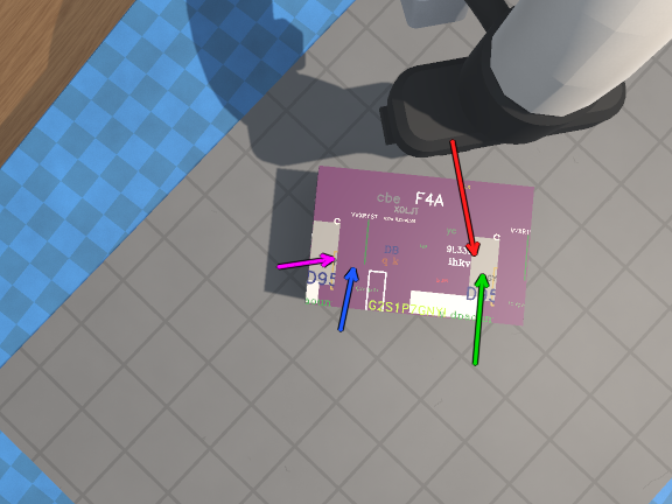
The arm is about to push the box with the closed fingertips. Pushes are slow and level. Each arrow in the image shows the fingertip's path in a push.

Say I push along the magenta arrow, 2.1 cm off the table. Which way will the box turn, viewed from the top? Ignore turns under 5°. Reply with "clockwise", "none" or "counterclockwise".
none
